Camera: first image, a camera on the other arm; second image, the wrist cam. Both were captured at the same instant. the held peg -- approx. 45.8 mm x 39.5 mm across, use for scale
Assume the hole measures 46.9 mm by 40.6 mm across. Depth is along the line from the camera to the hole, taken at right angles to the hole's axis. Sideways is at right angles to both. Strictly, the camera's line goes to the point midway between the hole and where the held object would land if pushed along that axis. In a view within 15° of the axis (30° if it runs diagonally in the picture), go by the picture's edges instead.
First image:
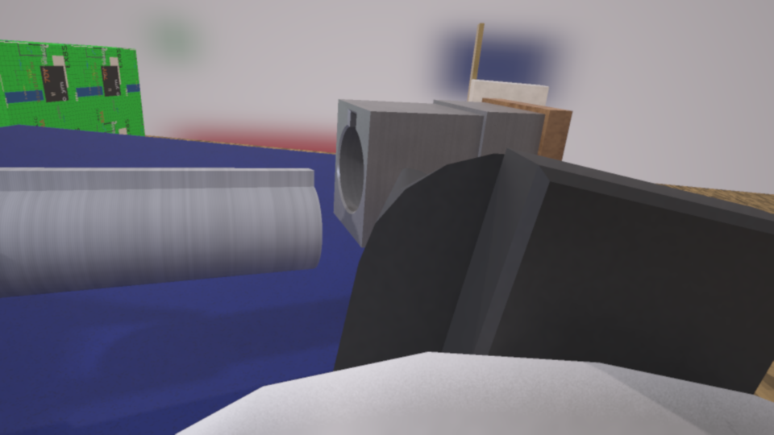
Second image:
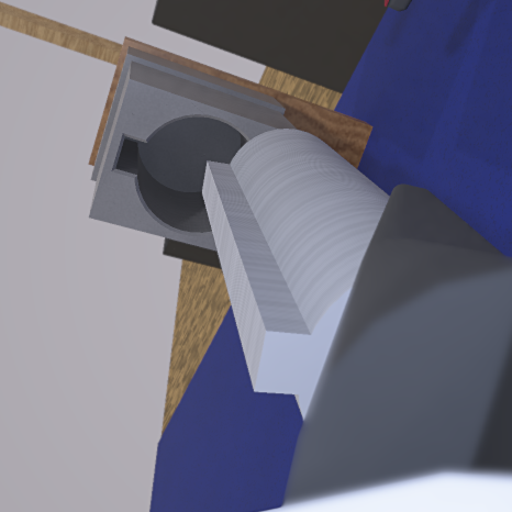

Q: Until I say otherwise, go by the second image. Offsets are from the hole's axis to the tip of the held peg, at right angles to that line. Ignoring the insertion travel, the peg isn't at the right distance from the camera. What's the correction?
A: Bring it closer to the camera.
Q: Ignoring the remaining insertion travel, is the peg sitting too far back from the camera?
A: Yes.
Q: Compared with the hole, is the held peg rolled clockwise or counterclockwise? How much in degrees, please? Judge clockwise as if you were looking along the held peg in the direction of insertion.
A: 8 degrees counterclockwise
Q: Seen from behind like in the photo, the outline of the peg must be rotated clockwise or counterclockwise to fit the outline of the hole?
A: clockwise
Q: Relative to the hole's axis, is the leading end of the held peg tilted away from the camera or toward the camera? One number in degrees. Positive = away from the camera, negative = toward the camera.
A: 2
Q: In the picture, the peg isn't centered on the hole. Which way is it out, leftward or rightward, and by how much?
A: Rightward, 24 mm
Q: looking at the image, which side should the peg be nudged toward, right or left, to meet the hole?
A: left
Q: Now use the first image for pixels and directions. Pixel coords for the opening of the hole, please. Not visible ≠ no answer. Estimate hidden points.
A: [349, 169]
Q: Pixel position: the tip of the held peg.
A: [310, 225]
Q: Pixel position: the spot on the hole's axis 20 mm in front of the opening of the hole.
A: [307, 170]
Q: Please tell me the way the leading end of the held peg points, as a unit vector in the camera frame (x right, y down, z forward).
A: [0.91, -0.04, 0.40]
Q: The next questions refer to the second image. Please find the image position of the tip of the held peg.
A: [285, 189]
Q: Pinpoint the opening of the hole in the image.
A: [200, 177]
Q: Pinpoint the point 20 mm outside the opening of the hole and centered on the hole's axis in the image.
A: [204, 192]
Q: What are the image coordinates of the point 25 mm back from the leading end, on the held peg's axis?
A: [299, 209]
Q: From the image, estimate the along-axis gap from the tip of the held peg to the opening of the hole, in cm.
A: 2.0
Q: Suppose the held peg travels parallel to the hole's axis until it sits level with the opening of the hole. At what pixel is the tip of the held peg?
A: [275, 174]
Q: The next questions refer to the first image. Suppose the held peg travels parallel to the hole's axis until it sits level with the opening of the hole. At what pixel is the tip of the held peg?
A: [352, 223]
